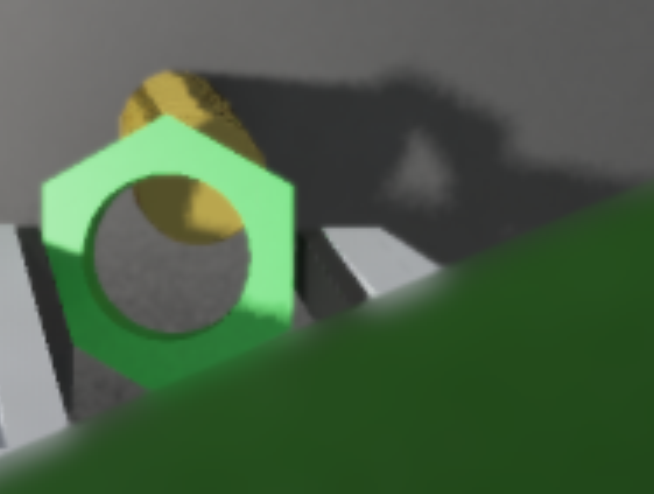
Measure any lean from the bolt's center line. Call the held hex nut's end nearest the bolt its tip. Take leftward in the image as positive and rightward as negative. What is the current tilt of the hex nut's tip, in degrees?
-6°
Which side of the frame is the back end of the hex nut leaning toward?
Left
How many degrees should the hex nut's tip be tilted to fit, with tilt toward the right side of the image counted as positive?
-6°
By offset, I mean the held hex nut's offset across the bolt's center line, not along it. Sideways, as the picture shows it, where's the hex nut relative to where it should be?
Too far left
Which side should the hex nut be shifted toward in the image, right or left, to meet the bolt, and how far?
Right, 2.3 mm
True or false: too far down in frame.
True
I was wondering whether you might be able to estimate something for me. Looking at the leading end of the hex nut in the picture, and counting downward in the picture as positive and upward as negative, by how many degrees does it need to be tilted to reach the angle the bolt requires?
-8°
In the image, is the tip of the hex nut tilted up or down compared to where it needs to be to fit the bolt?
down
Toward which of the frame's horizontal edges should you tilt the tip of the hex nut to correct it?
Toward the top edge
